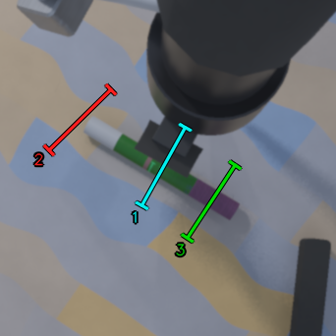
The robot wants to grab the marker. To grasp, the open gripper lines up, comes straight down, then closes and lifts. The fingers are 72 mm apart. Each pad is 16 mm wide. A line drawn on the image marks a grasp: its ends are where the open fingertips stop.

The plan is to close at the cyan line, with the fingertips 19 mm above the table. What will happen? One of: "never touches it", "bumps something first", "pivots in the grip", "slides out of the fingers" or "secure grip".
never touches it
